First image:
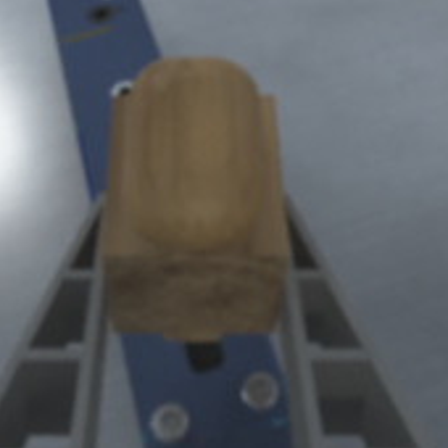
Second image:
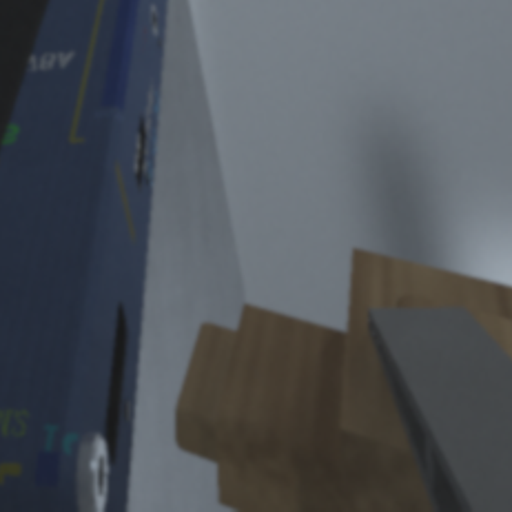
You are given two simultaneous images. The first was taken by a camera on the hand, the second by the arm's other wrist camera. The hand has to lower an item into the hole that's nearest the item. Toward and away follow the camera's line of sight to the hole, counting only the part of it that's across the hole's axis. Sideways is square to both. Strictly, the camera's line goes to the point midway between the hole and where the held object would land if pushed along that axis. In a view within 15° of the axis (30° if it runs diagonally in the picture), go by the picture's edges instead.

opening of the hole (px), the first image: [198, 331]
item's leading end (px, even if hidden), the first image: [192, 301]
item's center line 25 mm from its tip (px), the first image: [193, 239]
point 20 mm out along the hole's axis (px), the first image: [186, 267]
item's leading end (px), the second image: [190, 379]
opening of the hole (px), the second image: [117, 377]
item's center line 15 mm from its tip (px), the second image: [307, 419]
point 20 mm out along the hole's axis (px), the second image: [267, 381]
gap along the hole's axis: 10 mm
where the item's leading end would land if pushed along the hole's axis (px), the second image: [117, 377]
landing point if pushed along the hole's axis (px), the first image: [198, 331]

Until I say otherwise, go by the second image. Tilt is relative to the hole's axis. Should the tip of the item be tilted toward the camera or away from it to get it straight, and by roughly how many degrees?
Toward the camera, 4°

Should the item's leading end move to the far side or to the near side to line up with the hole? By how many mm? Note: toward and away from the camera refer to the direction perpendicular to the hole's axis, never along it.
0 mm

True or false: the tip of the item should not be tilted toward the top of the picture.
True

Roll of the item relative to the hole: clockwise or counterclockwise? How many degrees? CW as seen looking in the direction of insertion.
clockwise, 16 degrees
